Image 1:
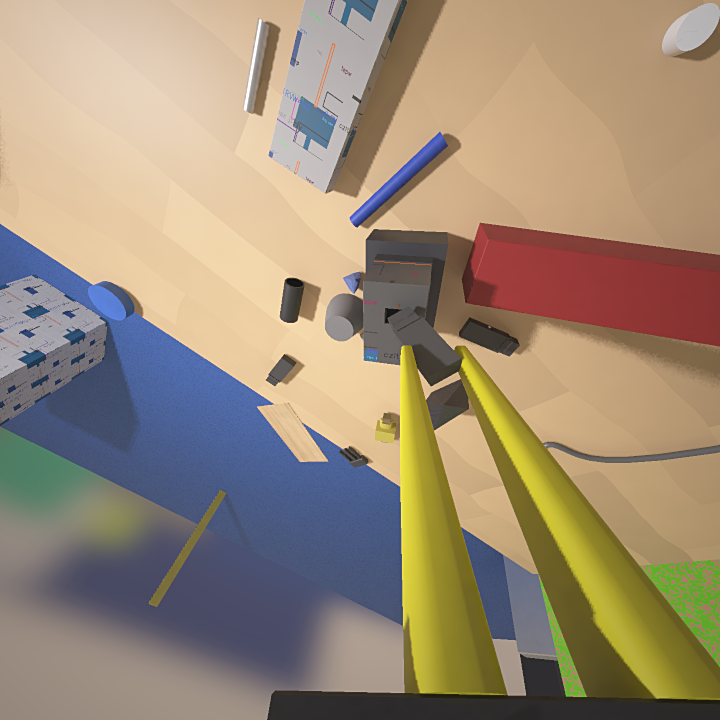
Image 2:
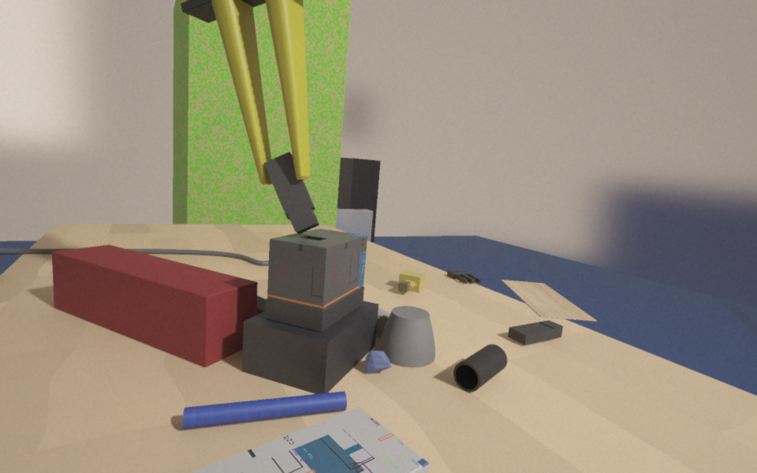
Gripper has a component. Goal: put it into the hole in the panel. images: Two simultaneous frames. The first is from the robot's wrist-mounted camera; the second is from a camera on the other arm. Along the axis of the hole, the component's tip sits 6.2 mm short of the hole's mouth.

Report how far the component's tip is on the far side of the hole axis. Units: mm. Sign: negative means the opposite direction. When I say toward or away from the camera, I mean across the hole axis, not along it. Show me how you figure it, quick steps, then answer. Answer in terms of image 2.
Image 2: leading end at (307,228), hole at (313,238)
Image 1: leading end at (400,318), hole at (396,316)
Let g be the gap along the axis, d the offset away from image 2's camera, and s the offset to the right in image 2
s ≈ -3.8 mm
In image 2 it looks 5.9 mm out along the axis: 0.98 g + 0.18 d = 5.9
In image 1 it looks 2.3 mm across the axis (right is positive): 0.62 d - 0.78 s = 2.3
Solving: g = 6.2 mm, d = -1.1 mm
=> -1.1
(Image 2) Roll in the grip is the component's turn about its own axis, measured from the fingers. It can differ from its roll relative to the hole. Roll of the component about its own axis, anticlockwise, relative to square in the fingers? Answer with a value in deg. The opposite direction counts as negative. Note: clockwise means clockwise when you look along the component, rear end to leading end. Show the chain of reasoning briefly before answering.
Across its leading end, its midline runs from (297,233) to (317,224)
Square in the fingers, that would run from (299,233) to (316,224)
So it's rolled about 22° anticlockwise
=> 22
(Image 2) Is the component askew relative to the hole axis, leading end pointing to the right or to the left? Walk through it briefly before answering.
Leading end at (307,228)
50 mm back along its center line: (279,162)
If it were straight, that would be at (312,152)
The difference has a component of 33.1 px to the left
At about 1.55 px/mm, that's 33.1 / 1.55 = 21.4 mm
Its rear end leans asin(21.4 / 50) = 25° that way, so its leading end points to the right
=> Right
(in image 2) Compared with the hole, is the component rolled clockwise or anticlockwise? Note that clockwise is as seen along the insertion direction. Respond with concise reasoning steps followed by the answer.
Across its leading end, its midline runs from (297,233) to (317,224)
Matched to the hole, that would run from (299,233) to (316,224)
So it's rolled about 22° anticlockwise
=> Anticlockwise
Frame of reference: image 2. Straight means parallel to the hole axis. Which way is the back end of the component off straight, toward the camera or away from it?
Away from the camera, by 21°.
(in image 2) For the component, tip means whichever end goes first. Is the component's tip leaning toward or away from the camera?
It's leaning toward the camera.
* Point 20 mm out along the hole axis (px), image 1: (392,333)
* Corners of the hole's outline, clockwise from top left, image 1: (384,307), (409,310), (407,325), (384,323)
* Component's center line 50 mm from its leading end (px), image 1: (443,370)
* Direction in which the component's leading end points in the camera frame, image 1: [-0.34, -0.63, 0.70]
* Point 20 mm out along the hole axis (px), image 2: (314,208)
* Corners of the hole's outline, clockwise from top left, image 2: (298,237), (307,235), (327,238), (319,240)
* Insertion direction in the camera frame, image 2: [-0.08, 0.98, 0.16]
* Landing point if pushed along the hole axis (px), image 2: (307,237)
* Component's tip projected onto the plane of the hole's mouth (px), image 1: (401,313)
